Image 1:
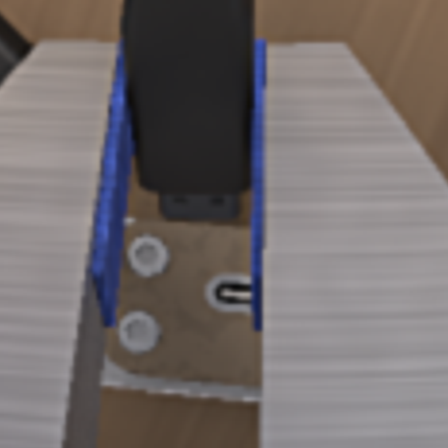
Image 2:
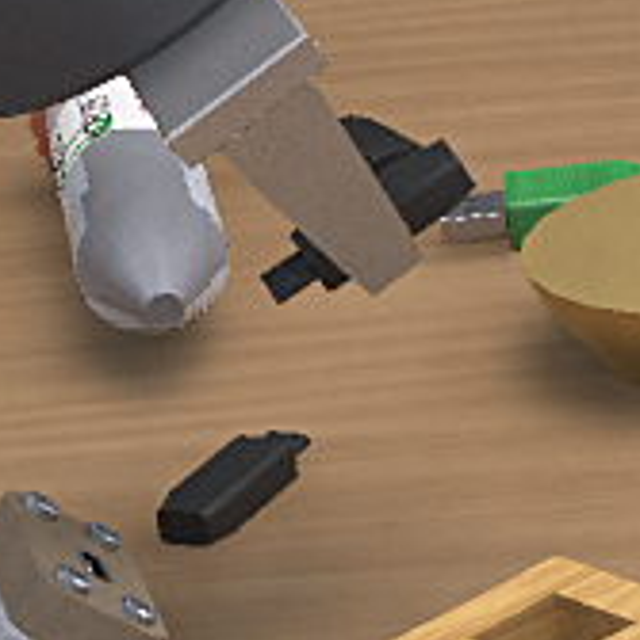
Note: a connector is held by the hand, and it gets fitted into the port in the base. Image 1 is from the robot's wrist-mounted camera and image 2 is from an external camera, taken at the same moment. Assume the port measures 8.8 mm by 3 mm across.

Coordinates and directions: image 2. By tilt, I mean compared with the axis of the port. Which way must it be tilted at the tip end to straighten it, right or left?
right
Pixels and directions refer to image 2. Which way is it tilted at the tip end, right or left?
left
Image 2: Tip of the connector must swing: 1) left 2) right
2
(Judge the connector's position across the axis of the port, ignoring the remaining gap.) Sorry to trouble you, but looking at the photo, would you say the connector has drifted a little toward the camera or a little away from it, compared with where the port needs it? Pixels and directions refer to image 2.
away
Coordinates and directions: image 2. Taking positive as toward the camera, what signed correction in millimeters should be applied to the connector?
+1.3 mm
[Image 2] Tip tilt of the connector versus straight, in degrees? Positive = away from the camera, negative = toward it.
-9°
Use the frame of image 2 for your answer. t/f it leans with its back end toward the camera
false
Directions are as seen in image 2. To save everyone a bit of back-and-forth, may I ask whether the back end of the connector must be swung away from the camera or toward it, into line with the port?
Toward
